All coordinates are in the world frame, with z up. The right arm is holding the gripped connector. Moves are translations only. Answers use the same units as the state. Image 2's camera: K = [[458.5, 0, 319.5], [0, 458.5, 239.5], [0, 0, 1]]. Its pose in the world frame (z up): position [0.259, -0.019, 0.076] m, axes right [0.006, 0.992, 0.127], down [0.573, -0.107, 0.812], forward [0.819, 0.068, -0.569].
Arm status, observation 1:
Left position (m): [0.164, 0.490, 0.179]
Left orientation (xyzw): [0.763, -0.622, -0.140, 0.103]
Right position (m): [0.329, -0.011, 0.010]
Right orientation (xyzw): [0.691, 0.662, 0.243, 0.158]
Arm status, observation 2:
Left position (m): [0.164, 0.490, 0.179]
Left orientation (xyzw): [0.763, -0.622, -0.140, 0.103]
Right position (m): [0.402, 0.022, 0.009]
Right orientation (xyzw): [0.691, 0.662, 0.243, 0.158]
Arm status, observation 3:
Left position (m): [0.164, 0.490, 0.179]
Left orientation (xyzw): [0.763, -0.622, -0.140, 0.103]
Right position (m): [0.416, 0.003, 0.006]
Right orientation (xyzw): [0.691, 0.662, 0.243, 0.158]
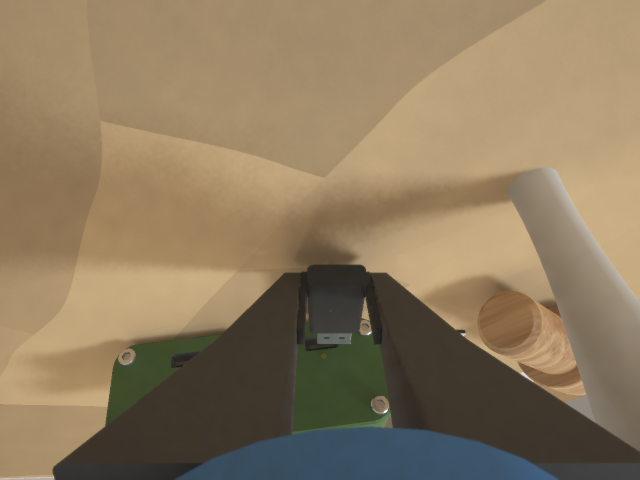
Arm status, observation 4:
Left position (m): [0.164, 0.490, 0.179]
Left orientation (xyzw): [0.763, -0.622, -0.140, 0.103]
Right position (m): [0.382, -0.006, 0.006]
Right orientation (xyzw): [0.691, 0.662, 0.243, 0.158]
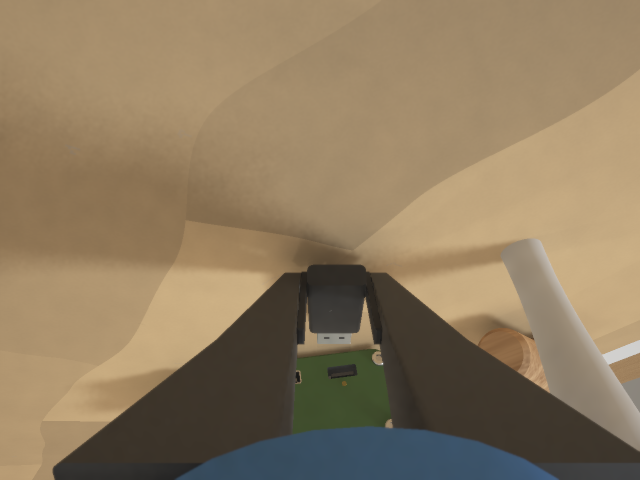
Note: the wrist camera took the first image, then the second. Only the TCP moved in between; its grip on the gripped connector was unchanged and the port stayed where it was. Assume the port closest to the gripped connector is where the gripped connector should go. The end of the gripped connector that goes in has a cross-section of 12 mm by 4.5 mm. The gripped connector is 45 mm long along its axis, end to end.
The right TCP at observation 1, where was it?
[0.329, -0.011, 0.010]
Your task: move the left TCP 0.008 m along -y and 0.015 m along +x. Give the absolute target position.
[0.179, 0.482, 0.179]
